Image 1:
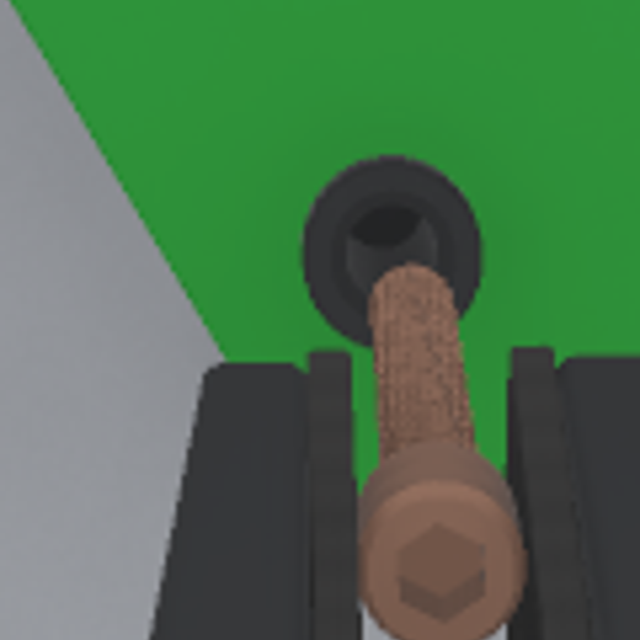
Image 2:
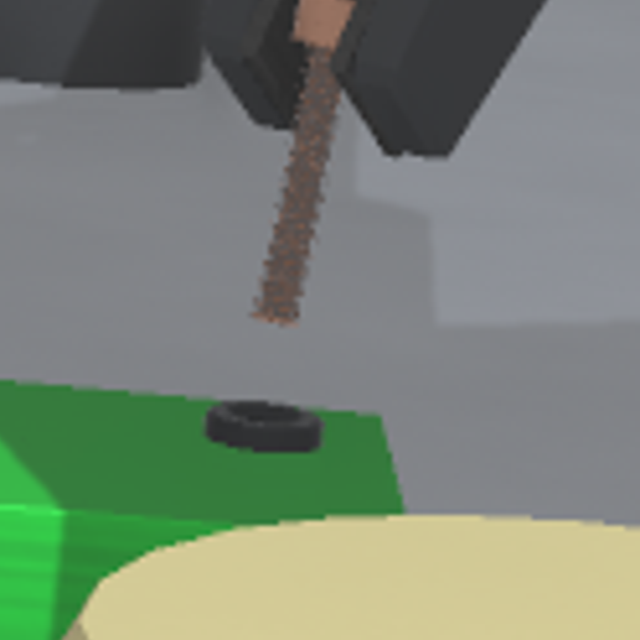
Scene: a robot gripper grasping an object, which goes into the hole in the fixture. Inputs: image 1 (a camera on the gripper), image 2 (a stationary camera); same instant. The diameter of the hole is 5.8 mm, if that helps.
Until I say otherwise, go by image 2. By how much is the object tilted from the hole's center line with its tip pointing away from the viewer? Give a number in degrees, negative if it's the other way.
-8
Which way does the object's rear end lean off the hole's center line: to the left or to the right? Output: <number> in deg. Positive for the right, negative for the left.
5
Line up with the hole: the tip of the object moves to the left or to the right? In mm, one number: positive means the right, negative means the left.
0
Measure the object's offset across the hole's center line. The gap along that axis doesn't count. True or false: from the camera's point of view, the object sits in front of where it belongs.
False
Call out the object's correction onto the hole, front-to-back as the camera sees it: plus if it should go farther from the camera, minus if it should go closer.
-1 mm
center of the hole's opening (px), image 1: [392, 257]
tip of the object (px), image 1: [412, 305]
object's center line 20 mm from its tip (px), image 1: [428, 460]
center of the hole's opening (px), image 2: [265, 413]
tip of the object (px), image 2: [274, 321]
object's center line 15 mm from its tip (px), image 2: [306, 165]
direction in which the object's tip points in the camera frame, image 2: [-0.20, 0.97, -0.11]
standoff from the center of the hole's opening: 9 mm
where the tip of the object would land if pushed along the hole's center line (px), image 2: [264, 410]
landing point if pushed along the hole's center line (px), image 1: [405, 275]
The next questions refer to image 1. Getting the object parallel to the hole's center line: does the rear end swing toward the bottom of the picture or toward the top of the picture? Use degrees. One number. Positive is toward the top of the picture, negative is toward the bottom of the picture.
9
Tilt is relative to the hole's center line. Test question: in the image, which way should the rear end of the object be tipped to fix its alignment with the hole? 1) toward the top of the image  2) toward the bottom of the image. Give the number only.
1
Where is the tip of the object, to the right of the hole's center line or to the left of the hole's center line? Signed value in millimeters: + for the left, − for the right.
-1
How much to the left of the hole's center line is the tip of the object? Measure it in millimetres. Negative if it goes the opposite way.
-1
